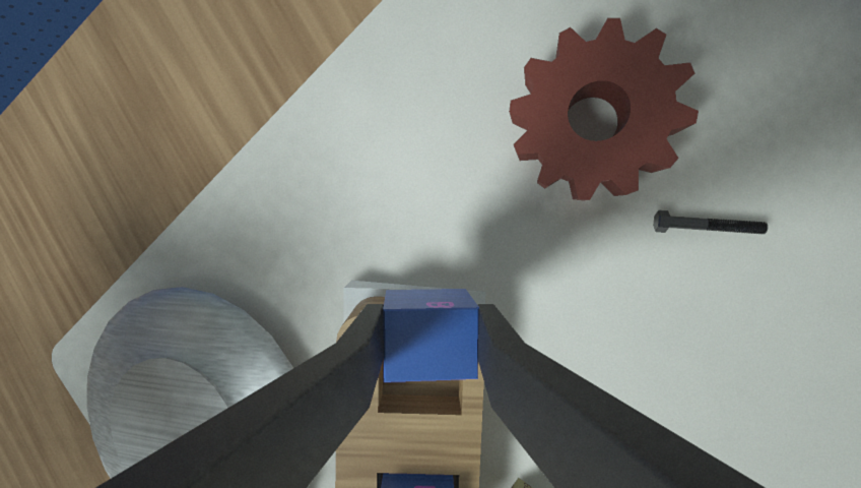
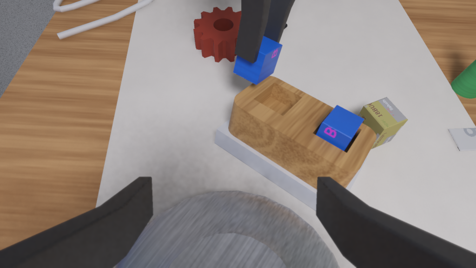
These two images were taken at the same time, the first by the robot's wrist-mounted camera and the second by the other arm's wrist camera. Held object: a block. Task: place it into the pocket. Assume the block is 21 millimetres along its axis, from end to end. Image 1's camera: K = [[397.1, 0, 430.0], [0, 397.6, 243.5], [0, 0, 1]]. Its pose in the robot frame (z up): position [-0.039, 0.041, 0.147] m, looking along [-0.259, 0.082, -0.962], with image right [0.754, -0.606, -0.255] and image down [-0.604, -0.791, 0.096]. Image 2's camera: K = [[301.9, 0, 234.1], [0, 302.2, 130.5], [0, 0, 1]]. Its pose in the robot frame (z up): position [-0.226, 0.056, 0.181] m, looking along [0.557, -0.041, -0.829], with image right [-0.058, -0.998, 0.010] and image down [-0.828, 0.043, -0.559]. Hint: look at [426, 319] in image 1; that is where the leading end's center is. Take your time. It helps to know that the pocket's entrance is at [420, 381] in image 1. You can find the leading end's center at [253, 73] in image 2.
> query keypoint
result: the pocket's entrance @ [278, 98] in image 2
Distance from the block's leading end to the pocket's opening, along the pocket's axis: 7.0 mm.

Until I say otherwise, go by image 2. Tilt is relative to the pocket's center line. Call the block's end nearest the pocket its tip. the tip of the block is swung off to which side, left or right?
left
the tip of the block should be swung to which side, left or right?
right
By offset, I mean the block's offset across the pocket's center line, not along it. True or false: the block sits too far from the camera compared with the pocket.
True
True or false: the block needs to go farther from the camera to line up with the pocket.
False
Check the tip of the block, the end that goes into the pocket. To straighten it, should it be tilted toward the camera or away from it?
Away from it
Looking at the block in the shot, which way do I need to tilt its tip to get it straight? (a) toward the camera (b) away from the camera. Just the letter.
b
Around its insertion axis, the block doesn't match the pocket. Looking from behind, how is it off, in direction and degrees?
Counter-clockwise by 2°
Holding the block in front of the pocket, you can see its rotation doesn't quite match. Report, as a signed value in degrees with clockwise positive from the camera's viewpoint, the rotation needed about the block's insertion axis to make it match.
+2 degrees
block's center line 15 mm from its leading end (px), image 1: [429, 336]
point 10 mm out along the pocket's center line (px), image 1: [419, 396]
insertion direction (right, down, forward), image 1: [0.00, -0.11, 0.99]
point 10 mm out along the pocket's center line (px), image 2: [282, 85]
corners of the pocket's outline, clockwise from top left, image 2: [253, 98], [274, 82], [302, 97], [282, 115]
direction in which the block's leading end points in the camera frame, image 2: [-0.21, 0.74, 0.64]
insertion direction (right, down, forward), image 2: [-0.16, 0.71, 0.69]
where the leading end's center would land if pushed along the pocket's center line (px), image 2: [251, 81]
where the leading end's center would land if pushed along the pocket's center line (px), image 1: [426, 312]
